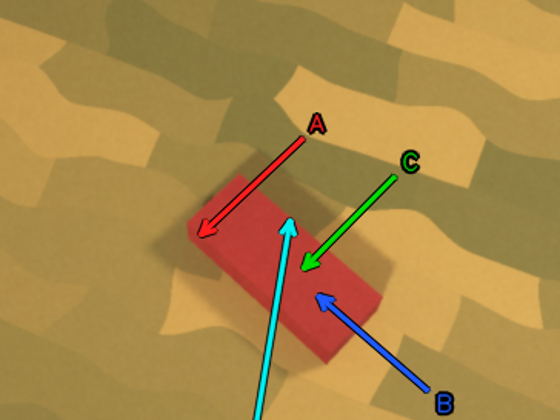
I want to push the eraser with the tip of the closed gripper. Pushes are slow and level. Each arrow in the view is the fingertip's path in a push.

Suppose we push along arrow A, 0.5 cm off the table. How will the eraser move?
It slides, and turns counterclockwise by about 40° (seen from above).
